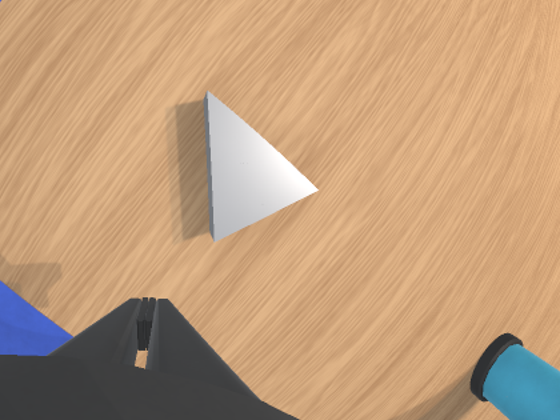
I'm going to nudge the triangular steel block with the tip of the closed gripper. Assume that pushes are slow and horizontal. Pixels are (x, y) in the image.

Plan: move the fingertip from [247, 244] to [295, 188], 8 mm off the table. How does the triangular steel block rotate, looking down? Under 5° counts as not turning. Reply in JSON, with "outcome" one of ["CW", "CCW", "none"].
{"outcome": "CCW"}
